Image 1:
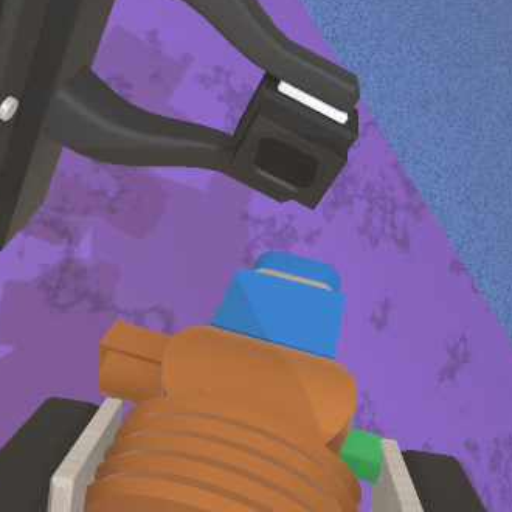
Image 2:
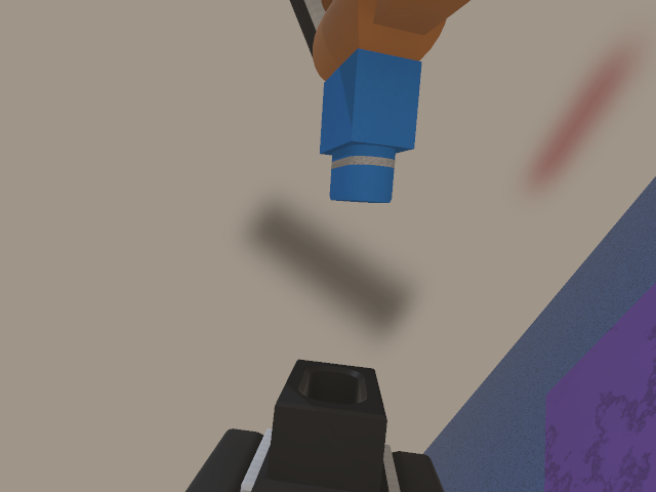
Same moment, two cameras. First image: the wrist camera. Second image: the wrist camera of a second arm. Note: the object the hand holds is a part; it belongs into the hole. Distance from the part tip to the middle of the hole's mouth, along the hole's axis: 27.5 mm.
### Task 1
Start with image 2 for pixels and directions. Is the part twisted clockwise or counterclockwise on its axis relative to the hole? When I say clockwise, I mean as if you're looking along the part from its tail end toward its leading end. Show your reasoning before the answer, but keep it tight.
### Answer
Across its leading end, its midline runs from (338, 200) to (378, 202)
Matched to the hole, that would run from (337, 200) to (380, 202)
So it's rolled about 21° counterclockwise
=> counterclockwise
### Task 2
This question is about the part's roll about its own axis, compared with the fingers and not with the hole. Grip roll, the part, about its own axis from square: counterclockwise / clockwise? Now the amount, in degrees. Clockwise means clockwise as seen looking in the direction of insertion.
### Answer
1° clockwise
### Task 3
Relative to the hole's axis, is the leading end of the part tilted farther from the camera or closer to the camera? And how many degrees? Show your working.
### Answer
If it were straight, the part would be seen about 99° from end-on
It's seen about 91° from end-on
Its tail end leans 99 - 91 = 8° closer to the camera, so its leading end points farther from the camera
=> 8° farther
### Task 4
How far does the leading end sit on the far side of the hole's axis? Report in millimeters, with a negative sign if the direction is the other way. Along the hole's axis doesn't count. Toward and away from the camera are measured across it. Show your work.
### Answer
Image 2: leading end at (358, 201), hole at (333, 382)
Image 1: leading end at (297, 275), hole at (286, 165)
Let g be the gap along the axis, d the offset away from image 2's camera, and s the offset to the right in image 2
s ≈ 0.9 mm
In image 2 it looks 27.9 mm out along the axis: 0.95 g + 0.32 d = 27.9
In image 1 it looks 5.4 mm across the axis (right is positive): 0.96 d - 0.3 s = 5.4
Solving: g = 27.4 mm, d = 5.9 mm
=> 5.9
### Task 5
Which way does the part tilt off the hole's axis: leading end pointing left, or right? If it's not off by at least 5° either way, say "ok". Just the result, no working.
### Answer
ok
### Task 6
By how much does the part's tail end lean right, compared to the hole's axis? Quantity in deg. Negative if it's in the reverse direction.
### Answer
-2
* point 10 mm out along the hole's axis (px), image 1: (280, 192)
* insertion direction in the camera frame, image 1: [0.17, -0.46, 0.87]
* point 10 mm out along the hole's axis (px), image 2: (341, 313)
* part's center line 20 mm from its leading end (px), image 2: (368, 73)
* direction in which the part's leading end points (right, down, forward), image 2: [-0.07, 0.99, 0.10]
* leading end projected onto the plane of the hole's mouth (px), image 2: (340, 370)
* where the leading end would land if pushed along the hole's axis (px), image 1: (310, 181)
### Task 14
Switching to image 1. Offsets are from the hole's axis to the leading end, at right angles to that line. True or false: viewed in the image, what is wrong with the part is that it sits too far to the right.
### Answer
True
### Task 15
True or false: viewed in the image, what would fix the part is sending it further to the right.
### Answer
False
